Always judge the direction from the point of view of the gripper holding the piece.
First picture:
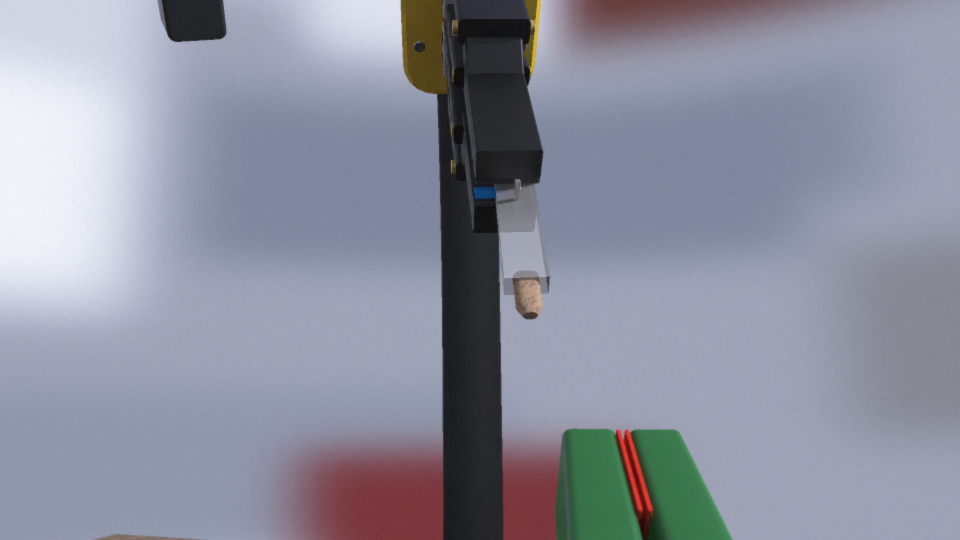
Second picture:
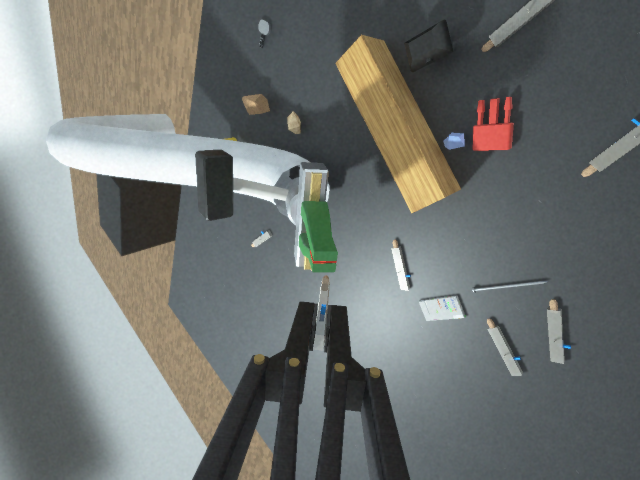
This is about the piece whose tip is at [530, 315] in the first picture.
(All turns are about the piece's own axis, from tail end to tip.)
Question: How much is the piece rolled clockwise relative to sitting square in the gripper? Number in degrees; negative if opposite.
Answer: +2.9

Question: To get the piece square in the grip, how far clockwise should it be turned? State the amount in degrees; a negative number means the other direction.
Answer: -2.9

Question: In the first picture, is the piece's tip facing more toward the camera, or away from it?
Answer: Toward
